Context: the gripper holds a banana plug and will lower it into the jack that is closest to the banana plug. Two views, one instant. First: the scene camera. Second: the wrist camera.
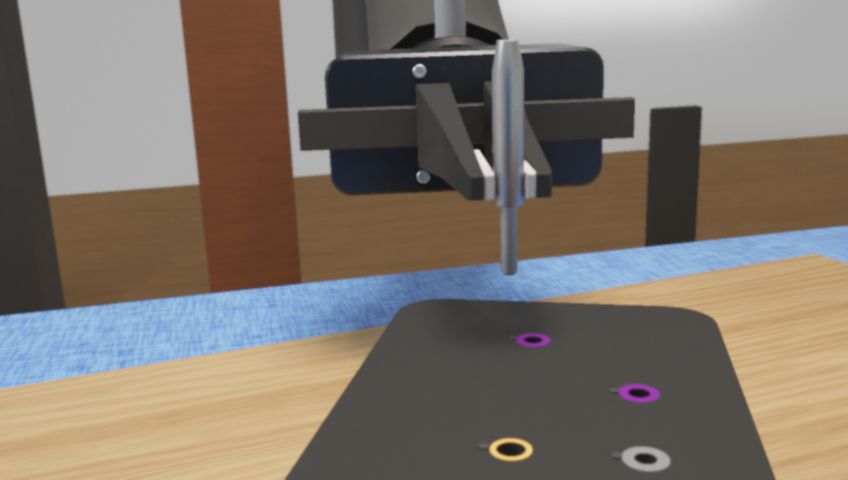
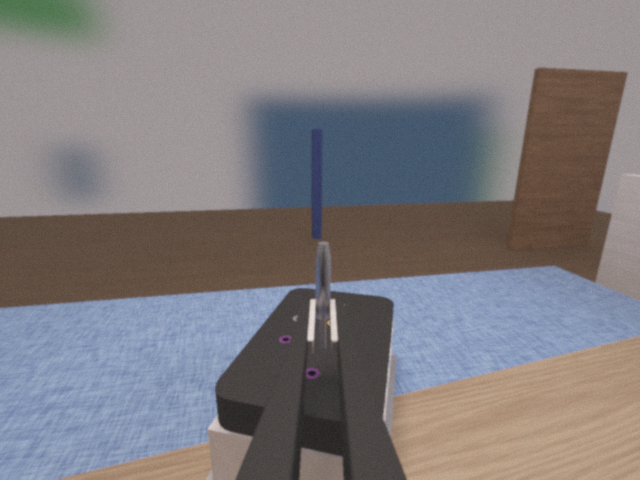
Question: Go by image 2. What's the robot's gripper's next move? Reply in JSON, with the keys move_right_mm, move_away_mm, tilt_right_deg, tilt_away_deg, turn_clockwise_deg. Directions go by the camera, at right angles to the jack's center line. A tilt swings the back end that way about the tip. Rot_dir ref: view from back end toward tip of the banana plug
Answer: {"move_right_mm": -5.5, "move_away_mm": 2.5, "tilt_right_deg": 0, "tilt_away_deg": -2, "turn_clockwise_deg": 0}
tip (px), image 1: (509, 273)
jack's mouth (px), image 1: (533, 340)
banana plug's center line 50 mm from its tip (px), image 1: (507, 67)
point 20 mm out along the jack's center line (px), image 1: (533, 263)
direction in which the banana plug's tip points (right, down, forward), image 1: [0.04, 0.96, 0.29]
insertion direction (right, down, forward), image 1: [0.03, 0.97, 0.26]
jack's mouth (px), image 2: (311, 373)
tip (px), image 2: (322, 348)
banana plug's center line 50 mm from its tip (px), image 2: (323, 255)
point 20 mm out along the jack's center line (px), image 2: (311, 340)
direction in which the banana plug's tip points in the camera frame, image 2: [-0.01, 0.97, 0.25]
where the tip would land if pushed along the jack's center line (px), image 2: (322, 376)
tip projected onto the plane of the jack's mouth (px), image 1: (509, 337)
